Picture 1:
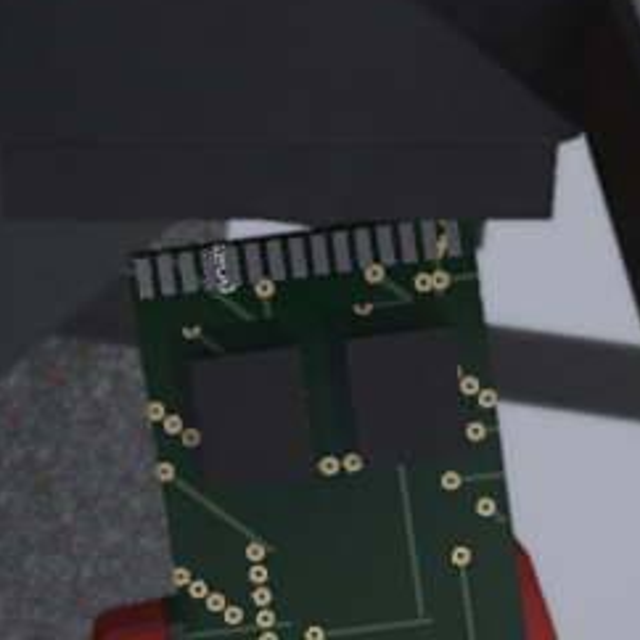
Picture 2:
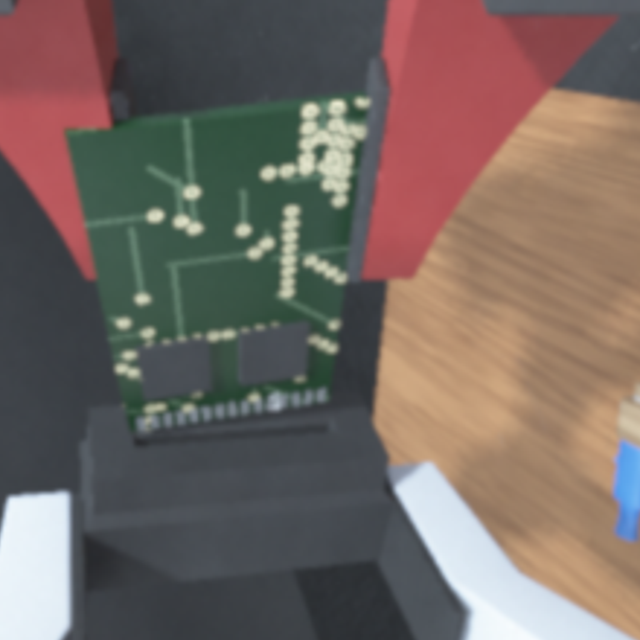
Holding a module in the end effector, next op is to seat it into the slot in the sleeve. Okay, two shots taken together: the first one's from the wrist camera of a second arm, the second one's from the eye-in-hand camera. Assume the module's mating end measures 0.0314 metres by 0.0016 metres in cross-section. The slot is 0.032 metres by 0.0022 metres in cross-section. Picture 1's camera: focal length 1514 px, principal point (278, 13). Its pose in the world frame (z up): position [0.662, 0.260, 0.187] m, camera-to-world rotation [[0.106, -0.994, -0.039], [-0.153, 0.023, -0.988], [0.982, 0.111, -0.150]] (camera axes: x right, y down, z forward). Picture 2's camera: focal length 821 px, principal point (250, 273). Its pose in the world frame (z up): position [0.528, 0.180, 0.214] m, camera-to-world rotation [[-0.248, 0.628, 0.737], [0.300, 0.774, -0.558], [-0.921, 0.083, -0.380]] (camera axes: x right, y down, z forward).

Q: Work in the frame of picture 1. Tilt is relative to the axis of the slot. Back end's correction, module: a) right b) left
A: b

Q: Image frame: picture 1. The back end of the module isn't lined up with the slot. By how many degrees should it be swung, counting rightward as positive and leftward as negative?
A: -8°

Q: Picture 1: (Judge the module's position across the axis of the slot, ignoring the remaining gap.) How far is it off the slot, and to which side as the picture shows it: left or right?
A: 1.8 mm to the right

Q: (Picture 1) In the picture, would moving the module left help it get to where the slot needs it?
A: Yes

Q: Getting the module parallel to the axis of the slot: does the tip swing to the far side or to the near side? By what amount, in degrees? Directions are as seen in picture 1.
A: near side, 18 degrees

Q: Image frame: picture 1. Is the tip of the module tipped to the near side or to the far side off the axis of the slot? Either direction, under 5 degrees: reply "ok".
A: far side

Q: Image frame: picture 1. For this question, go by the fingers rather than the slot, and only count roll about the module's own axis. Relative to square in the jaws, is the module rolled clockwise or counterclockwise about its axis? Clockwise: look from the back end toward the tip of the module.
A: counterclockwise
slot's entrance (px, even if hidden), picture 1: (278, 172)
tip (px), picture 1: (297, 231)
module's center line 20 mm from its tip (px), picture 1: (328, 444)
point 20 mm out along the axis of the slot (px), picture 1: (278, 357)
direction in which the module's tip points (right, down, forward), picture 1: [-0.14, -0.99, -0.08]
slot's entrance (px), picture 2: (237, 431)
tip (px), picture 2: (229, 412)
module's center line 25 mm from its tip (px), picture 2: (226, 315)
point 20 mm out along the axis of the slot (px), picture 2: (246, 329)
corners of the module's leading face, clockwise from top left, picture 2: (129, 424), (326, 393), (328, 401), (130, 433)
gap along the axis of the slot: 5.3 mm
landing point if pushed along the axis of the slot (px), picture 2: (227, 438)
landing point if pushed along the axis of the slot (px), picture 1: (298, 179)
